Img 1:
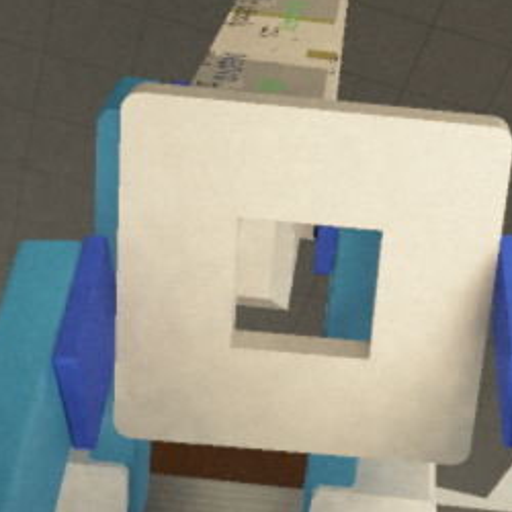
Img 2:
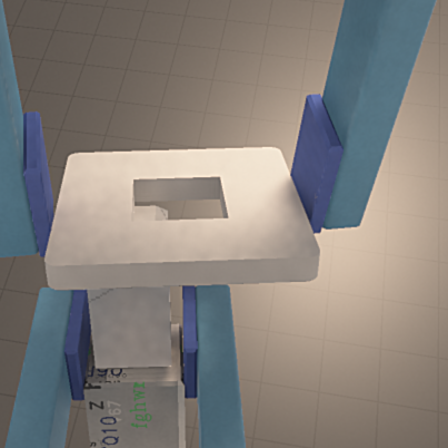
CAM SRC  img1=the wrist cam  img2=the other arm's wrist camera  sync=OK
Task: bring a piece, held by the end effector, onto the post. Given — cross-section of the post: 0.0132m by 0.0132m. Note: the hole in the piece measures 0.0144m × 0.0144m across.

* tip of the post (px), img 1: (227, 253)
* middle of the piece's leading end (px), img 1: (307, 273)
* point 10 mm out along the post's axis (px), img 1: (215, 293)
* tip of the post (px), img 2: (126, 219)
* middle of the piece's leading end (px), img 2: (178, 221)
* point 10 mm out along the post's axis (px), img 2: (123, 162)
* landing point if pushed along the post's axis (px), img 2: (178, 221)
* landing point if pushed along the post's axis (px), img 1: (307, 273)
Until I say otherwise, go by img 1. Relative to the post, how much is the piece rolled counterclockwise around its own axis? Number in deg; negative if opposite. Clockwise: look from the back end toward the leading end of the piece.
1
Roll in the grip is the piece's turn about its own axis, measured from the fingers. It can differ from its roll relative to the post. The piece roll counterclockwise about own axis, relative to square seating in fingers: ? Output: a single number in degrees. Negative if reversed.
-6
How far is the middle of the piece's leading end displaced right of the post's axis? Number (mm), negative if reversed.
8.4
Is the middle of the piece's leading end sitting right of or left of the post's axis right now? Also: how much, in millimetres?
right, 8.4 mm
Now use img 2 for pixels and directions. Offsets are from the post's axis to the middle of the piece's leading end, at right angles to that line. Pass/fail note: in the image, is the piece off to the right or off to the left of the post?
Off to the right
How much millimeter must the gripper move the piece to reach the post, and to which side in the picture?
8.3 mm to the left
